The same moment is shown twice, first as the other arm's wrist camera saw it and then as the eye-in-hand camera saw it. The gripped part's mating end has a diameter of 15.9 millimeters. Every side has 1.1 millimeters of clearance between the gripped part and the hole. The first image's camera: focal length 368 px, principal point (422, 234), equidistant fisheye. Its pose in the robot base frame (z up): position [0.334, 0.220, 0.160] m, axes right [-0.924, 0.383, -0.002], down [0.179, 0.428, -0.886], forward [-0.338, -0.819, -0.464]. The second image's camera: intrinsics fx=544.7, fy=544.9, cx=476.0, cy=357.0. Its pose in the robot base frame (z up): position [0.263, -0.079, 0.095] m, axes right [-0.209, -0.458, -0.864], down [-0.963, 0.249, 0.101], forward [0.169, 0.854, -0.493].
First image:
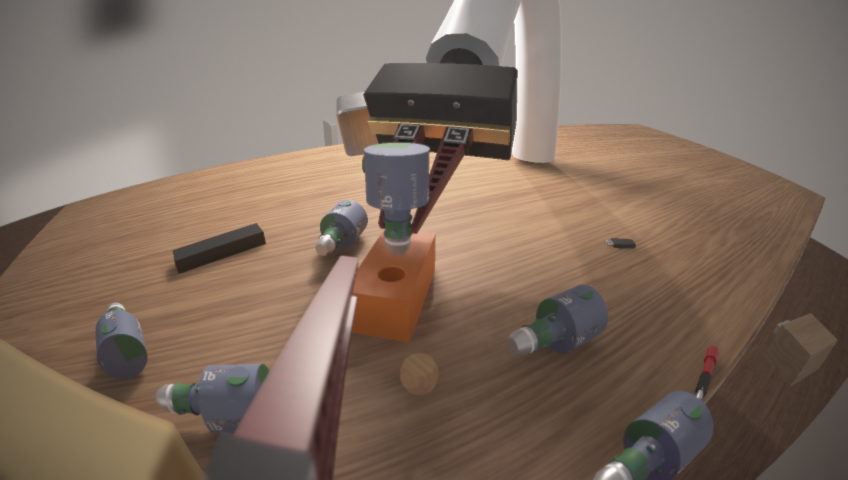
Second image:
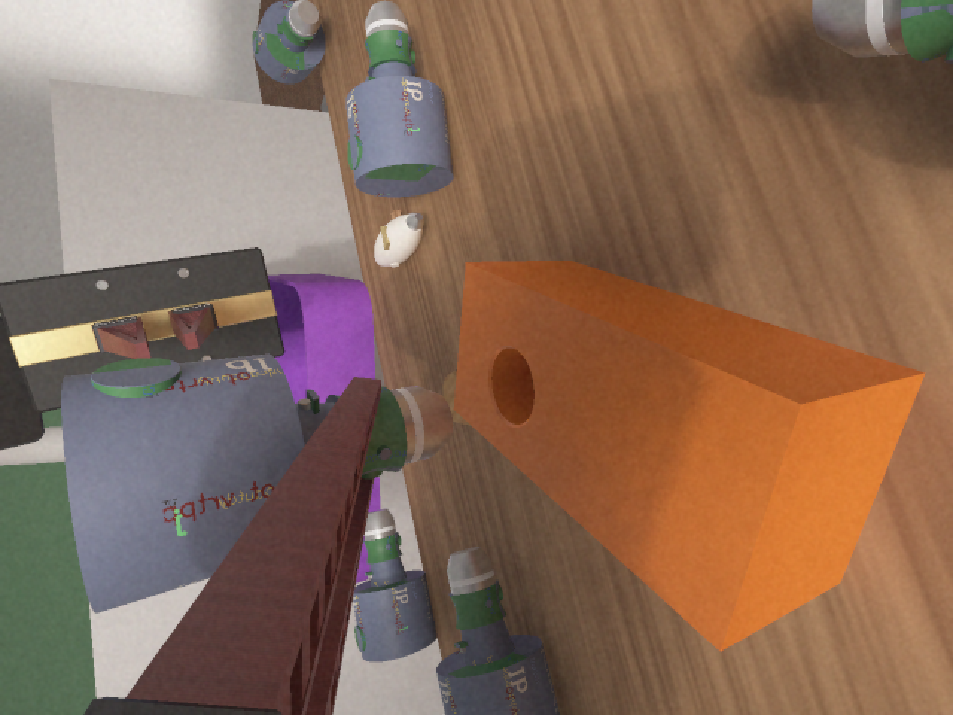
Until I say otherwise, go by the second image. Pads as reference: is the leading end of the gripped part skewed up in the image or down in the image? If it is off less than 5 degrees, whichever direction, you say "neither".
neither
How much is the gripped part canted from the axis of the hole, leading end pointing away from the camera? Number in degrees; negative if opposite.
+3
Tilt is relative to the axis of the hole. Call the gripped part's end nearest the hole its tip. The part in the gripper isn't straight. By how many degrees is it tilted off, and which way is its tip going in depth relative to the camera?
3°, tip away from the camera
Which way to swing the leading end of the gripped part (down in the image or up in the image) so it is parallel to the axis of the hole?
down
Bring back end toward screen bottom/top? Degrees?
Toward screen top, 2°
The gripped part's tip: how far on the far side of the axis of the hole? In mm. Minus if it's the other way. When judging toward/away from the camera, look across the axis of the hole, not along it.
+3
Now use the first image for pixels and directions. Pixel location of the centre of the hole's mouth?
(391, 273)
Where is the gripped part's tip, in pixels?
(398, 251)
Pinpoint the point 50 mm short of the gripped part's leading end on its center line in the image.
(397, 173)
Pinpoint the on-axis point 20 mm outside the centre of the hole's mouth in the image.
(390, 247)
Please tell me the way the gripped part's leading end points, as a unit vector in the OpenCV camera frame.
[-0.01, 0.91, 0.42]
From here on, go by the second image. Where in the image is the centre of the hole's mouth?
(509, 386)
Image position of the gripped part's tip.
(440, 418)
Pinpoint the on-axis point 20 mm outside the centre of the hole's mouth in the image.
(432, 398)
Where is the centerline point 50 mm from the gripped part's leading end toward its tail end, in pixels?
(187, 470)
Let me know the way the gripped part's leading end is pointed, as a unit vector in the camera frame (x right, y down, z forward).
[0.84, -0.12, 0.54]
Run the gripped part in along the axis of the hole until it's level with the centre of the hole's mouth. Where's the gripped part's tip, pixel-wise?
(506, 406)
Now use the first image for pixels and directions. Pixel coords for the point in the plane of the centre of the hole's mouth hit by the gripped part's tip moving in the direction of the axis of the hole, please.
(399, 274)
